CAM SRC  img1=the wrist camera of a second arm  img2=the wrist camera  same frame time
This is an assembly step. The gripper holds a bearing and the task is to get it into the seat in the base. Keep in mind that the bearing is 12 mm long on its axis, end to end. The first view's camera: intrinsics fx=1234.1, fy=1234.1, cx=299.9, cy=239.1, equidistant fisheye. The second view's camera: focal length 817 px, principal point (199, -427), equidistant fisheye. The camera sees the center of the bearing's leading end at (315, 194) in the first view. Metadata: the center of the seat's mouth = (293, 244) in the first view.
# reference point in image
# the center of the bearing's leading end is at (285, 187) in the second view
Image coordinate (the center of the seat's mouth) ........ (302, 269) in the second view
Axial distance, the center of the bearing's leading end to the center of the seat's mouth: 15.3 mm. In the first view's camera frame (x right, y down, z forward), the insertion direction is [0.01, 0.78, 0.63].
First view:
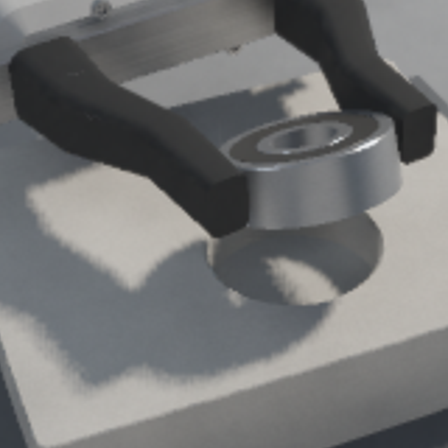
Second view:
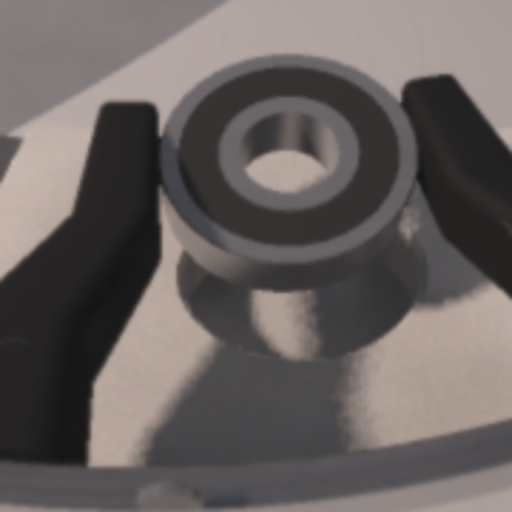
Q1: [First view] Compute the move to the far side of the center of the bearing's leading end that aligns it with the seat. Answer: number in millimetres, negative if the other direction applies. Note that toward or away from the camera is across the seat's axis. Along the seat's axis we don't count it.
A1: 2.8
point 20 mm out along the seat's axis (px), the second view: (306, 184)

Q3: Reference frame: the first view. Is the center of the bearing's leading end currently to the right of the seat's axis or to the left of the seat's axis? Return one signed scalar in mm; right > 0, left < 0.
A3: 4.6
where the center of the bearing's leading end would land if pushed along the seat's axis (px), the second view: (283, 251)

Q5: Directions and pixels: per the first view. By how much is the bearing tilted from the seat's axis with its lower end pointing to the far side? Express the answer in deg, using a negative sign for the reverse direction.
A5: -18.7

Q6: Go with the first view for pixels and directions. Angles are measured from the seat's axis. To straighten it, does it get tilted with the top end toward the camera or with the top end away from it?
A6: Top toward

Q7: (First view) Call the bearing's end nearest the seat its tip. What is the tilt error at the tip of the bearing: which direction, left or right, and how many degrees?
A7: Right, 10.5°

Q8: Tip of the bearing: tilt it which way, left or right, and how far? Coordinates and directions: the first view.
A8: 10.5° to the left
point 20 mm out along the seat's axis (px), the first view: (292, 168)
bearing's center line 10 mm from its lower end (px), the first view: (306, 148)
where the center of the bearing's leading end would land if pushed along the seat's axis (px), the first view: (315, 252)
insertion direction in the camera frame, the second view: [0.03, 1.00, -0.01]

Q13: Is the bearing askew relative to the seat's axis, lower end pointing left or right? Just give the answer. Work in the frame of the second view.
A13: left

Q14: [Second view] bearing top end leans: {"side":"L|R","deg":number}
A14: {"side":"R","deg":2.6}

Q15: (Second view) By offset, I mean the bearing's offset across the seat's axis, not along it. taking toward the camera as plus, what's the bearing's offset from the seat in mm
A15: -4.3 mm
